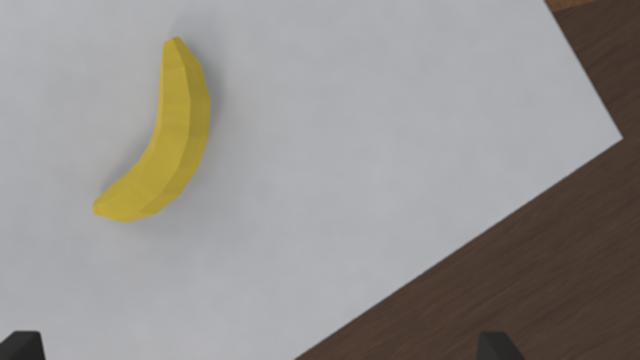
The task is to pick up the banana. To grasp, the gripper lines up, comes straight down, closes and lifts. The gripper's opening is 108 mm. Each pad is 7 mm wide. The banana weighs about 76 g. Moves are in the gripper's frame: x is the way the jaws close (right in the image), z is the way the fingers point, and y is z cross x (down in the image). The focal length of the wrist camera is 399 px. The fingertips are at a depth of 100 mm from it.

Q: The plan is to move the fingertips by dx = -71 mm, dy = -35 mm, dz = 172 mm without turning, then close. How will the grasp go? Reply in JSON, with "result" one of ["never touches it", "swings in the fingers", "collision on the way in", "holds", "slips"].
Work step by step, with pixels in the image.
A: Open fingertips: (99, 121) and (268, 123)
Their height above the table: 12 mm
Way in: clear.
The fingers overlap it by 18 mm from their tips.
Width at the pads: 34 mm
Once gripped, the pads press on it about 15° from head-on.
Weight: about 76 g
Center of mass: (163, 149), 19 mm horizontally from the middle of where it's gripped
The pads can hold that.
Answer: {"result": "holds"}

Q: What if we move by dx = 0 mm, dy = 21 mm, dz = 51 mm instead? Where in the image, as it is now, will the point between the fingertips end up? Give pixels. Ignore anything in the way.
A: (280, 307)
